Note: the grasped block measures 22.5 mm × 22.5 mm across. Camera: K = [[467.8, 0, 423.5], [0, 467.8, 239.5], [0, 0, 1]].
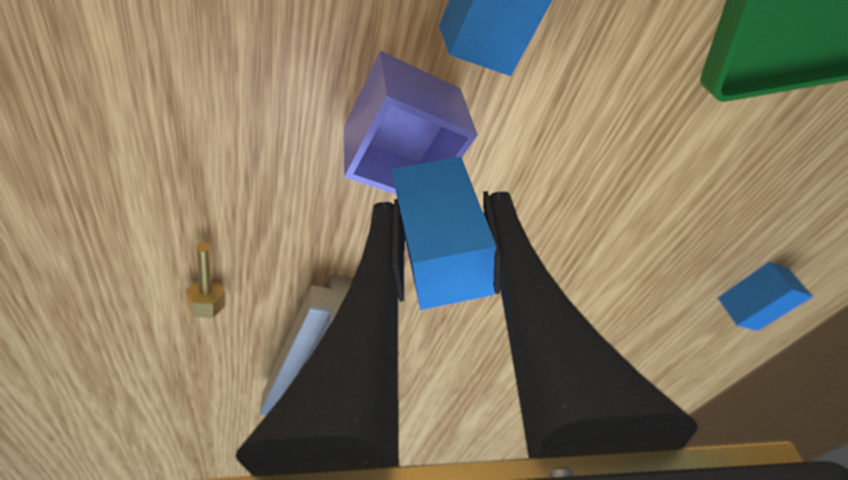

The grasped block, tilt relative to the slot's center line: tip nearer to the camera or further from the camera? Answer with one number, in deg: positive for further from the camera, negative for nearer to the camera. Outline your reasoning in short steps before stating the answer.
If it were straight, the grasped block would be seen about 41° from end-on
It's seen about 43° from end-on
Its back end leans 43 - 41 = 2° further from the camera, so its tip points nearer to the camera
Answer: -2

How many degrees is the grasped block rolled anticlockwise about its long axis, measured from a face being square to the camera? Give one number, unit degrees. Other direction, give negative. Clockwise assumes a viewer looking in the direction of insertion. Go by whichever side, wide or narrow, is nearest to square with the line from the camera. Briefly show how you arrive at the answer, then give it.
Across its tip, its midline runs from [396, 195] to [462, 182]
Square to the camera, that would run from [397, 198] to [461, 179]
So it's rolled about 8° clockwise
Answer: -8

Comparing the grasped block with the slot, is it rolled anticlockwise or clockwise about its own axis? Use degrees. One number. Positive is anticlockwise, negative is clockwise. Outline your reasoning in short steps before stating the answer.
Across its tip, its midline runs from [396, 195] to [462, 182]
Matched to the slot, that would run from [399, 179] to [457, 197]
So it's rolled about 34° anticlockwise
Answer: 34

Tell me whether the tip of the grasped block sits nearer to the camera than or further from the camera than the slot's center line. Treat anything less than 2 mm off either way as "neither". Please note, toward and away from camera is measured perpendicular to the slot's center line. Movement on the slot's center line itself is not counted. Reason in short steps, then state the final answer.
Tip at [429, 188], slot at [409, 156]
Gap along the axis ≈ 11.7 mm
Pushed straight in, it lands at [424, 167]
Its miss has a component of 13.7 px further from the camera
Scale that way ≈ 2.33 px/mm
Offset = 13.7 / 2.33 = 5.9 mm
Answer: further

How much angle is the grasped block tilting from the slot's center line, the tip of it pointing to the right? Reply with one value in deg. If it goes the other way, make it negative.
-3

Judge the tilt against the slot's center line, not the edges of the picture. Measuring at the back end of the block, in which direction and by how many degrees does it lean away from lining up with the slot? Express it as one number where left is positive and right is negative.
-3°

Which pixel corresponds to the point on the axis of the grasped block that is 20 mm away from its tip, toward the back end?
[441, 231]

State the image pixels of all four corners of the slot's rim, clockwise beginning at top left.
[390, 104], [468, 137], [426, 199], [352, 174]

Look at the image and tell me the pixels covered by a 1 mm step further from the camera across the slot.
2.4

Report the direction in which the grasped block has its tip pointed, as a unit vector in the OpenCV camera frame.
[-0.18, -0.73, 0.66]

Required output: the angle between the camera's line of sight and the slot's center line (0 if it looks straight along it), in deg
36

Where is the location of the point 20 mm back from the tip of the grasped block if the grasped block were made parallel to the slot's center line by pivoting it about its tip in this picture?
[438, 230]

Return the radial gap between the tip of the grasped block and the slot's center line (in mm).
7.3
